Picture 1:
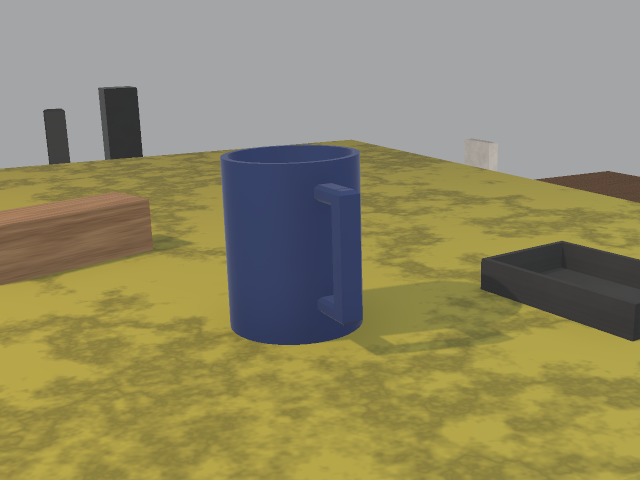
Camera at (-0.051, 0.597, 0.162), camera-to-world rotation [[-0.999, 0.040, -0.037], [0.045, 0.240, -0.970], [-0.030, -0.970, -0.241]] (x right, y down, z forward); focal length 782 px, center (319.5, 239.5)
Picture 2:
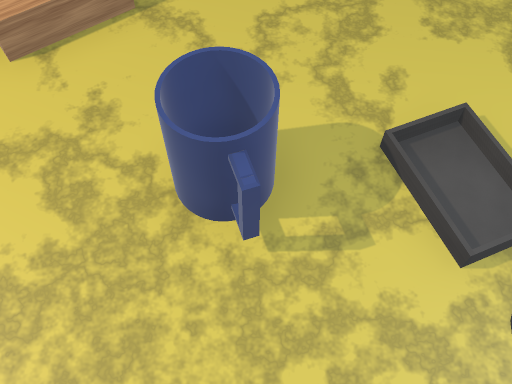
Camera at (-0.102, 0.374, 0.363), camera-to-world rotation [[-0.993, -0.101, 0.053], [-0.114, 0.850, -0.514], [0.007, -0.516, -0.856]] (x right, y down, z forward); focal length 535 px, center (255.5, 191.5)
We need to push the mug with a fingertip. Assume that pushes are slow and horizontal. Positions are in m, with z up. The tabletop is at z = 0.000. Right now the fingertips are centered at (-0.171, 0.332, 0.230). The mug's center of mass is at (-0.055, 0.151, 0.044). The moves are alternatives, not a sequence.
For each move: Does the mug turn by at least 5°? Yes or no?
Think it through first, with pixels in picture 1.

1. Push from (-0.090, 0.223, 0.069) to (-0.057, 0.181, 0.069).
Center of mass: (298, 252)
Path: (371, 239) to (301, 223)
Looking along the push, its line passes 0.017 m left of the center of mass.
Pushing on the left turns it clockwise.
Answer: Yes

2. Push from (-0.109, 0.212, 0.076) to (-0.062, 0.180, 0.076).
Center of mass: (298, 252)
Path: (405, 218) to (310, 209)
Looking along the push, its line passes 0.020 m left of the center of mass.
Pushing on the left turns it clockwise.
Answer: Yes
